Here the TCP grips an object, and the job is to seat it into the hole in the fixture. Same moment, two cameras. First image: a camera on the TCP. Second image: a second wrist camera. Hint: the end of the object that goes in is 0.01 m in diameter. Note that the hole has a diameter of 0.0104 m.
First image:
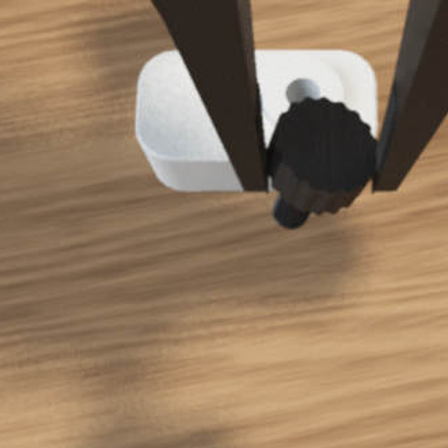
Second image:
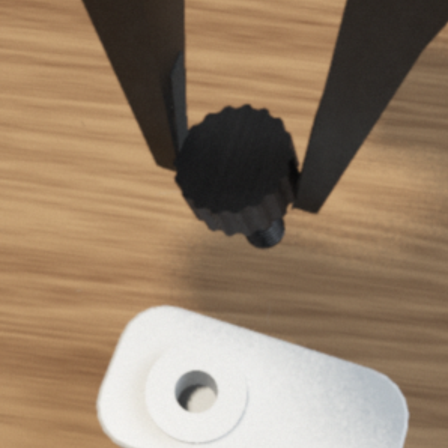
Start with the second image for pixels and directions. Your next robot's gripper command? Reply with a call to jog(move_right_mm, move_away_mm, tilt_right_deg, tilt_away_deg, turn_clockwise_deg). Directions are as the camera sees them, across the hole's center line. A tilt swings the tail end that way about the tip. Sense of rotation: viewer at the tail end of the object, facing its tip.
jog(-12.2, -39.2, 17, 2, 0)
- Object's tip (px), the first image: (289,213)
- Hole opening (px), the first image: (302,93)
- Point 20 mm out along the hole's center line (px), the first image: (303,47)
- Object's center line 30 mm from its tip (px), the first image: (324,150)
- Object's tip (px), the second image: (265,231)
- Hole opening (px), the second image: (196,391)
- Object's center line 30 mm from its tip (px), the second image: (234,164)
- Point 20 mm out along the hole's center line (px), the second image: (194,371)
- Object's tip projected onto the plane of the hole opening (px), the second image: (263,244)
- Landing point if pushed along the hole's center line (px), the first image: (289,224)
